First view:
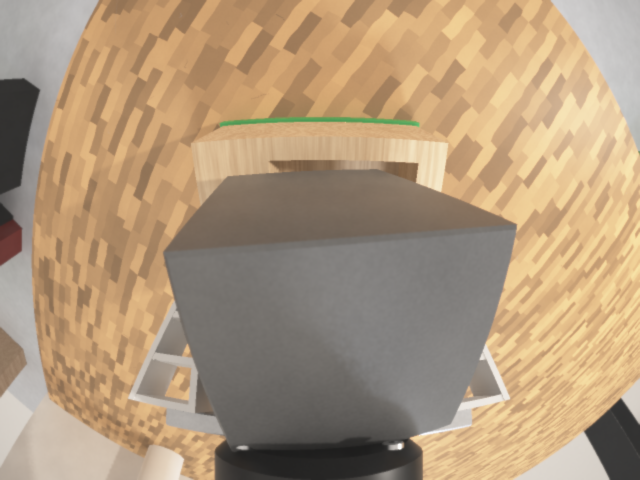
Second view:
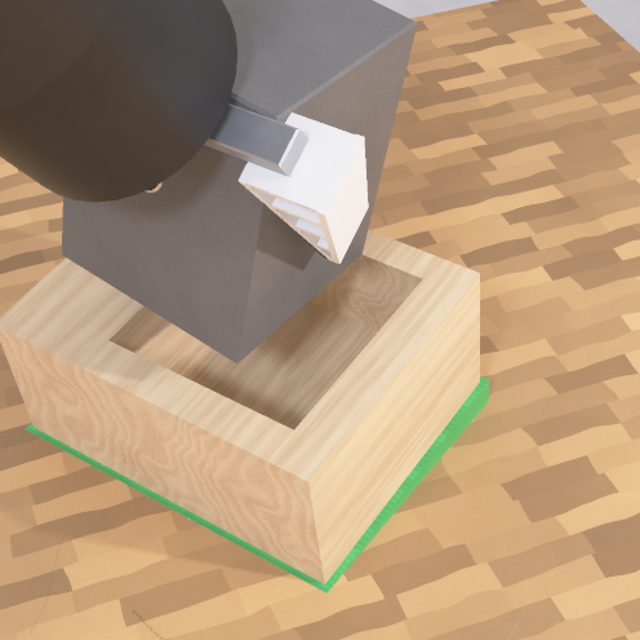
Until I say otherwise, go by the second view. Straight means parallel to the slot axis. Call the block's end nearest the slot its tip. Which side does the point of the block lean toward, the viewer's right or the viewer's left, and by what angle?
The viewer's left, 14°
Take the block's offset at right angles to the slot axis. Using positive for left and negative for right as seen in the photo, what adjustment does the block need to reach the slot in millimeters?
-11.1 mm
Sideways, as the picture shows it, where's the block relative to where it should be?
Too far left
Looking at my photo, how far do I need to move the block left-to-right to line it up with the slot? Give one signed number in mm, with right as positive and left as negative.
+11.1 mm
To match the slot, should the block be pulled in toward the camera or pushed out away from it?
Pulled in
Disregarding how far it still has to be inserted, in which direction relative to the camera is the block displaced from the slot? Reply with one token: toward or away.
away
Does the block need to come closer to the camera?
Yes.
